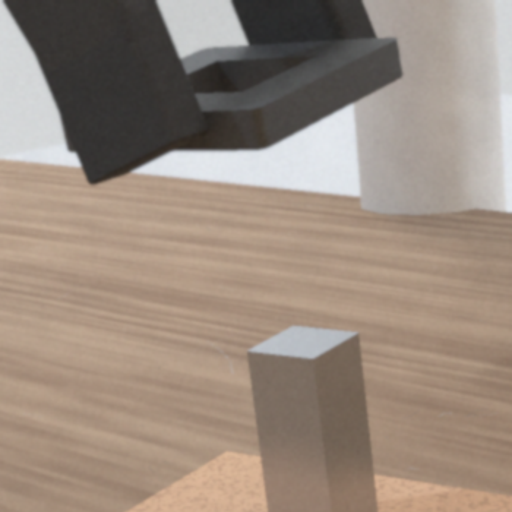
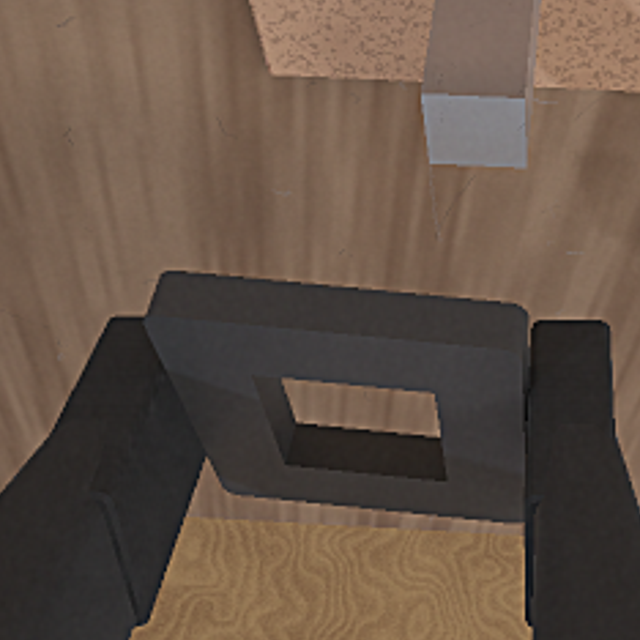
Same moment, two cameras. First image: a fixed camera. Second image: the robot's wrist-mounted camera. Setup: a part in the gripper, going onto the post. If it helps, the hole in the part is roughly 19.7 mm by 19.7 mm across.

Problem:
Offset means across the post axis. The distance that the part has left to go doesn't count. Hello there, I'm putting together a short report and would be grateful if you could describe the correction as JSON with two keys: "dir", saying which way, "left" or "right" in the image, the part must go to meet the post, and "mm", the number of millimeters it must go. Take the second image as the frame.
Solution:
{"dir": "right", "mm": 9.2}
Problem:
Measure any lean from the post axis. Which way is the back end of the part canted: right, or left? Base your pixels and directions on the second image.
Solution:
It's canted left.
